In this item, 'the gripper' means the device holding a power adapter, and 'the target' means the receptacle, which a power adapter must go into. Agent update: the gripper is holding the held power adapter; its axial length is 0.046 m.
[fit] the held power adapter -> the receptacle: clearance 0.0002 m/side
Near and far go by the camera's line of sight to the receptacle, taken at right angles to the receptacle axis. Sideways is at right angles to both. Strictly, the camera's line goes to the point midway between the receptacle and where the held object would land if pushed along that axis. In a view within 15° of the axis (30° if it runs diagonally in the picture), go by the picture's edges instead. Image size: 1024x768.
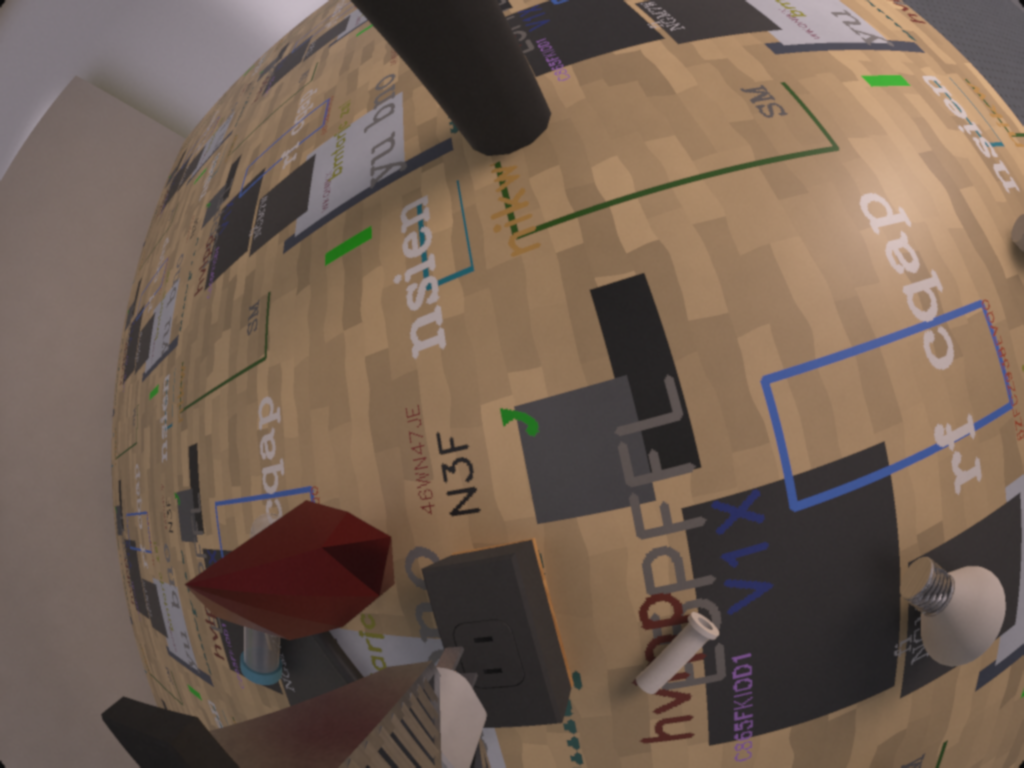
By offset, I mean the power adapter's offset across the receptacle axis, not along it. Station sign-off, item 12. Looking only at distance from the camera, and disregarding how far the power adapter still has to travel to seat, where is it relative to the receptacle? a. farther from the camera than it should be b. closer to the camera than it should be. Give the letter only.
a
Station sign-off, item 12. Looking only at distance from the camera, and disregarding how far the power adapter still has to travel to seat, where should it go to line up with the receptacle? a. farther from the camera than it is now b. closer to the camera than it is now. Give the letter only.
b
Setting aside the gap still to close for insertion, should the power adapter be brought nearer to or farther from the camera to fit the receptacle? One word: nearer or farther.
nearer
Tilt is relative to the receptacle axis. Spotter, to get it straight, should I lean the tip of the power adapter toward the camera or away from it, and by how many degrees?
Away from the camera, 11°
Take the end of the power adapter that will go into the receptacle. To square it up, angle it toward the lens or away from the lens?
Away from the lens
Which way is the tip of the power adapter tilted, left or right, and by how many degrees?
Left, 12 degrees
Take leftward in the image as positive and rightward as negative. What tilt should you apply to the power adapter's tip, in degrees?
-12°
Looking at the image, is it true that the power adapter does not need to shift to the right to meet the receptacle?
No
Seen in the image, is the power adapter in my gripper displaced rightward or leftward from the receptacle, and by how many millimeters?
Leftward, 5.5 mm
